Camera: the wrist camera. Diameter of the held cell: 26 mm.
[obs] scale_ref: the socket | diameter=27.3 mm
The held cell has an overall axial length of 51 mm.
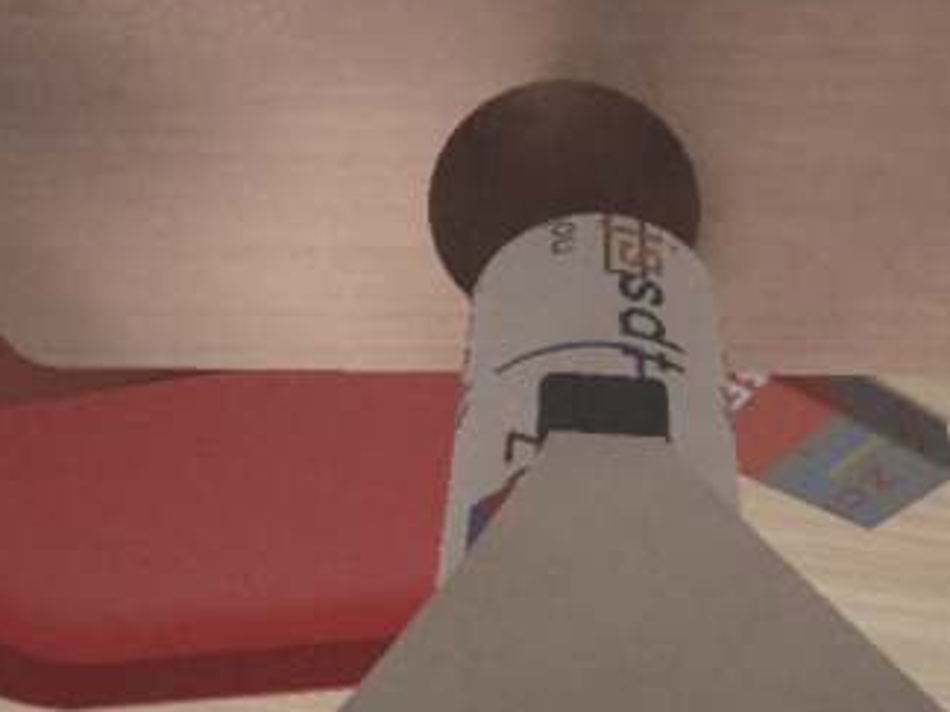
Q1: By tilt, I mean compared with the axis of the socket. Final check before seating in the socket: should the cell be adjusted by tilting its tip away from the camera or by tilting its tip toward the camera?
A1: It should be adjusted by tilting its tip 2° toward the camera.
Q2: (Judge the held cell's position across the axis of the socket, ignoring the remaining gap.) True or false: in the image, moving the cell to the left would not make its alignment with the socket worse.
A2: True
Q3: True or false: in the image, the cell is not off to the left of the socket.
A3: True
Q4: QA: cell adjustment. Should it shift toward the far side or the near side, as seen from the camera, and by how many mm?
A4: Near side, 6.3 mm
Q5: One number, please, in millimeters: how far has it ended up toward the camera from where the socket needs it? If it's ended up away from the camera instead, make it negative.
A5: -6.3 mm
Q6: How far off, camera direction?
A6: 6.3 mm too far from the camera.
